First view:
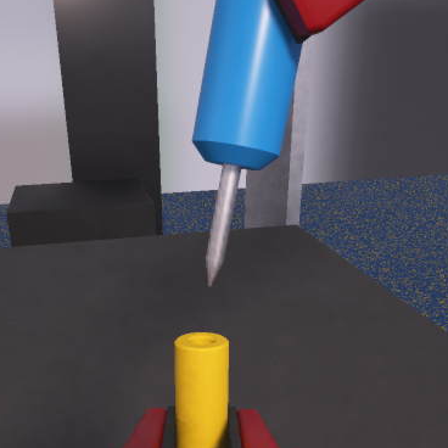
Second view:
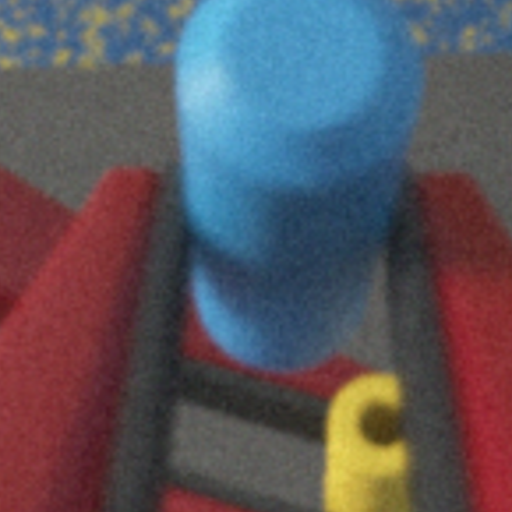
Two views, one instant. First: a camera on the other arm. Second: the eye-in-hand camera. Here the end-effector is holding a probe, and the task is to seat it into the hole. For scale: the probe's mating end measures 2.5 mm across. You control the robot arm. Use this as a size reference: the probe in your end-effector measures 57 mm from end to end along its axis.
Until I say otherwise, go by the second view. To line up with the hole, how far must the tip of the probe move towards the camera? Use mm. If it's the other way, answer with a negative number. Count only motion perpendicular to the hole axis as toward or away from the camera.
0.8
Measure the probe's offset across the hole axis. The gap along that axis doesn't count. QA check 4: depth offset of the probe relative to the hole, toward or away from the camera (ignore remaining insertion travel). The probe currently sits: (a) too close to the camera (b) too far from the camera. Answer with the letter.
b
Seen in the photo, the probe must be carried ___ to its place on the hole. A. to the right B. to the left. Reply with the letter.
A
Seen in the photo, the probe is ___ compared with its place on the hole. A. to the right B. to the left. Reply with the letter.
B
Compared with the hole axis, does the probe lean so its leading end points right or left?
left
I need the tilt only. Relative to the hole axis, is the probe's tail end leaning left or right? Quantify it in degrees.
right, 2°
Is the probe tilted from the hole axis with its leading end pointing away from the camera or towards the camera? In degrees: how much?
away, 11°
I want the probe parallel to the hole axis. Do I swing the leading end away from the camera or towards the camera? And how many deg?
towards, 11°
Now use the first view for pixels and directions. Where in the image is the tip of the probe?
(209, 286)
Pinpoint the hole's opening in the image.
(201, 339)
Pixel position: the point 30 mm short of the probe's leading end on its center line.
(254, 45)
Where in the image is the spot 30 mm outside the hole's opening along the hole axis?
(202, 134)
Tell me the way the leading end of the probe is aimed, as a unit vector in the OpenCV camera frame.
[-0.17, 0.96, 0.24]
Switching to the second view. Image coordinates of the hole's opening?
(383, 422)
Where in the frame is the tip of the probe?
(276, 349)
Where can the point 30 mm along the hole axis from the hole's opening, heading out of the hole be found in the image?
(406, 245)
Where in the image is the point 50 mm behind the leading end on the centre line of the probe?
(297, 106)
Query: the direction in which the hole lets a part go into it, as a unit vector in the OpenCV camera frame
[0.03, 0.61, 0.79]
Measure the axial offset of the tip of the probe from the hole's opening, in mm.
10.5 mm
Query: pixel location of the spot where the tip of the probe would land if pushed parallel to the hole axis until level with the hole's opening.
(276, 404)
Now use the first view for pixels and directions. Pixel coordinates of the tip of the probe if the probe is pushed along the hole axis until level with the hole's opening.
(209, 359)
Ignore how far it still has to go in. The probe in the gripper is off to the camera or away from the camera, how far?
To the camera, 8.6 mm.
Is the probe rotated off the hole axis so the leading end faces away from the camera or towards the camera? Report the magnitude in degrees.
towards, 5°
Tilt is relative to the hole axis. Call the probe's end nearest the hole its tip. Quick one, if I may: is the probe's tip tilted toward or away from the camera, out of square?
Toward
